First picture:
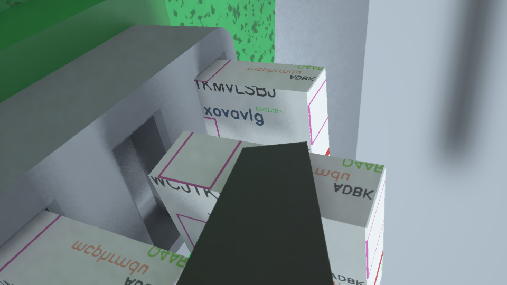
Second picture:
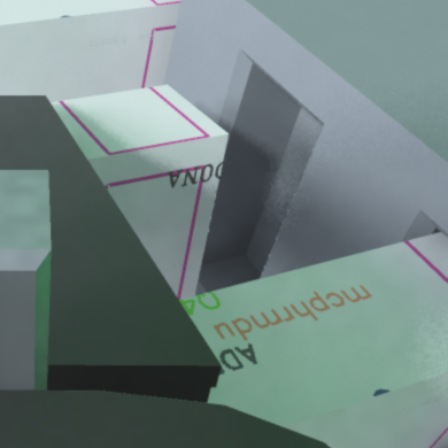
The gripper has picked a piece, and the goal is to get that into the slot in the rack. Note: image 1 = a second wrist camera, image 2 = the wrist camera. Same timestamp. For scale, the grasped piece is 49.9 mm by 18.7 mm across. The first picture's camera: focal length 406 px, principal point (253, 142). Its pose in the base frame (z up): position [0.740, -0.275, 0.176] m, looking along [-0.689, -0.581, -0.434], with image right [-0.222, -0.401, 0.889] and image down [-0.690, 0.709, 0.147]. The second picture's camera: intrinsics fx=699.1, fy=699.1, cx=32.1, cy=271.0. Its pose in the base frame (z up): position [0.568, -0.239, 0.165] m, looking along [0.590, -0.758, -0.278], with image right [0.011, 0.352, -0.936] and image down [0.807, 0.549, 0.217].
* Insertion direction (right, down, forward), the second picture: [0.94, -0.22, 0.28]
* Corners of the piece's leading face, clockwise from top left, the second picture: (169, 84), (230, 133), (181, 364), (137, 304)

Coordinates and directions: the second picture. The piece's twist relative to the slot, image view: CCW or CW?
CCW

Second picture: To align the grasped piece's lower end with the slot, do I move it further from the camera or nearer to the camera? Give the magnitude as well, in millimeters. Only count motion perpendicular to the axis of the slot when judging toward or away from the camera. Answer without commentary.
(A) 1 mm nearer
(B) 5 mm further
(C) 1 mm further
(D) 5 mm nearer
C
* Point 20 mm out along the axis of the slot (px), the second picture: (141, 233)
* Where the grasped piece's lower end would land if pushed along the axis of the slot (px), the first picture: (158, 197)
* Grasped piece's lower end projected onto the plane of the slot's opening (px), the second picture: (240, 219)
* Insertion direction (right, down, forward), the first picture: [-0.89, -0.15, 0.43]
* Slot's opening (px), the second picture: (235, 212)

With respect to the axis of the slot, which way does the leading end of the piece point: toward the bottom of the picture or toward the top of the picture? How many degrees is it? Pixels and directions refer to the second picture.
0°
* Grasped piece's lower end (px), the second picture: (175, 234)
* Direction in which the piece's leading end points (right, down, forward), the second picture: [0.94, -0.21, 0.28]
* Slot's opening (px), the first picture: (161, 193)
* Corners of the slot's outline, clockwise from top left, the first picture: (117, 151), (157, 115), (194, 223), (164, 262)

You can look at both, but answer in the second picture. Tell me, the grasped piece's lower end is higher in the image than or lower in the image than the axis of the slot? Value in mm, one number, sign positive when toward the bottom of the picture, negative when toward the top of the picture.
2

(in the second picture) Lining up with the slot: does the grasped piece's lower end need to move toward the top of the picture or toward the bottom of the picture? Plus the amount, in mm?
Up, 2 mm
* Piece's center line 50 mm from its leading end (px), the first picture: (341, 246)
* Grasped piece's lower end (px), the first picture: (191, 205)
